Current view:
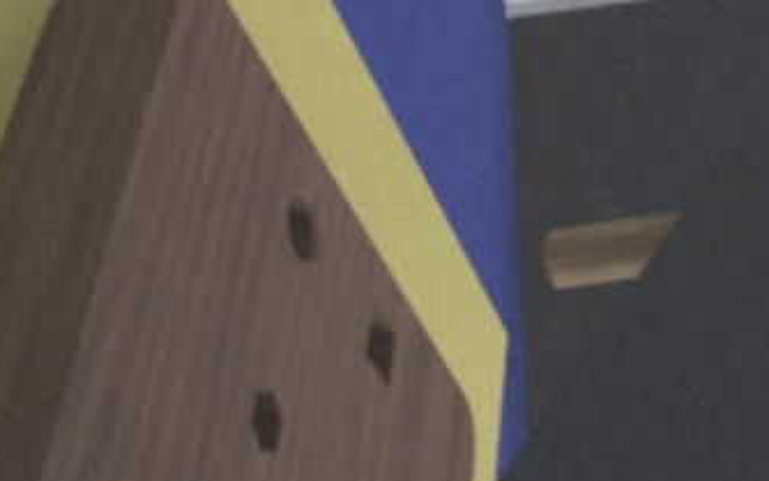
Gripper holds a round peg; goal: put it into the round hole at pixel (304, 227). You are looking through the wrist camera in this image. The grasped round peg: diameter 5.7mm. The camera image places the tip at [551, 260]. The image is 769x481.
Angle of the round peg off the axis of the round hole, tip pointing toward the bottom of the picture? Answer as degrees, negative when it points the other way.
2
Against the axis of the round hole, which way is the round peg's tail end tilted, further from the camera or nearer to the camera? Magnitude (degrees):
nearer, 5 deg
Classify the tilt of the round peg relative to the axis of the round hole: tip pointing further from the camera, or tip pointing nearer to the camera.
further
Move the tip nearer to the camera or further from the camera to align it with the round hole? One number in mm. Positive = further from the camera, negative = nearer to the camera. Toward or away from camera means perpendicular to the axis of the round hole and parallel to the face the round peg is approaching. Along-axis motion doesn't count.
-5.3
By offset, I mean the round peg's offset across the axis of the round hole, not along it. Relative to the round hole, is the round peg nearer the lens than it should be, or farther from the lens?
Farther
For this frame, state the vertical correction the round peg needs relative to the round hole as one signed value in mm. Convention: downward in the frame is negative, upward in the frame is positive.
+6.1 mm
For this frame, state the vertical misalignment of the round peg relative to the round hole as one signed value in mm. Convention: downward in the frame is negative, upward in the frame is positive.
-6.1 mm
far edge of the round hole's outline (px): [317, 226]
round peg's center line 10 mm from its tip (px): [648, 245]
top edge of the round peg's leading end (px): [547, 236]
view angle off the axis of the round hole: 68 deg
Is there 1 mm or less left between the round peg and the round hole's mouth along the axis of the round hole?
no
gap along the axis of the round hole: 22.1 mm
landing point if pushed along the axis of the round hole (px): [333, 286]
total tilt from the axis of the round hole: 5 deg
